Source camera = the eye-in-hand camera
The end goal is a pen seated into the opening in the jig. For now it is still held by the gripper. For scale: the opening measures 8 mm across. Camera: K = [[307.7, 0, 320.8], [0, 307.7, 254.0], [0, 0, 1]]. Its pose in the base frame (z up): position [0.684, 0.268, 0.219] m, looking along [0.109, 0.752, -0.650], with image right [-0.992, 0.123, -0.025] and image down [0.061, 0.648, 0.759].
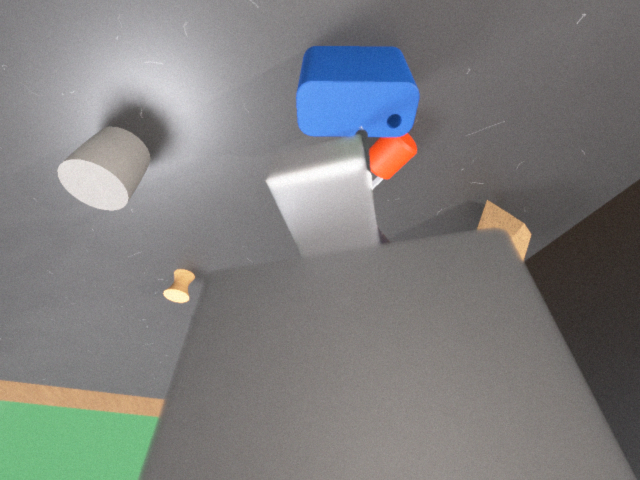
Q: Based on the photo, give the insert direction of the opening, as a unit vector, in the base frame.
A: [0.00, 0.00, -1.00]
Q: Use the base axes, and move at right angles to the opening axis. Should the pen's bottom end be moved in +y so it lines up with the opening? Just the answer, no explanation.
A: No
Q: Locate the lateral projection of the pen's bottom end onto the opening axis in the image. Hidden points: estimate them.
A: x=394, y=121
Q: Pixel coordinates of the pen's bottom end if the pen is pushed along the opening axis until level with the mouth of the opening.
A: x=360, y=127
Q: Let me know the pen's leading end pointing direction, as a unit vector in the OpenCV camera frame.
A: [0.06, -0.75, 0.65]
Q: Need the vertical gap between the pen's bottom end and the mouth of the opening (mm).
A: 0 mm
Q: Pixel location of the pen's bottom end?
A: x=360, y=127
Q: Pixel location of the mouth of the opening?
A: x=394, y=121
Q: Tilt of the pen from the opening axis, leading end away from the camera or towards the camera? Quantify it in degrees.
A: Away, 1 degree
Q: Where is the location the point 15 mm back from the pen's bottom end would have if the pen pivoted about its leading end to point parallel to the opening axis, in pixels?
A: x=362, y=141
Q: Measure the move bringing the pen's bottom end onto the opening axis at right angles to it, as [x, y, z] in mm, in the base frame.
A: [-17.9, -1.2, 0.0]
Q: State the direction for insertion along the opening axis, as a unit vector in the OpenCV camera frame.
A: [0.02, -0.76, 0.65]
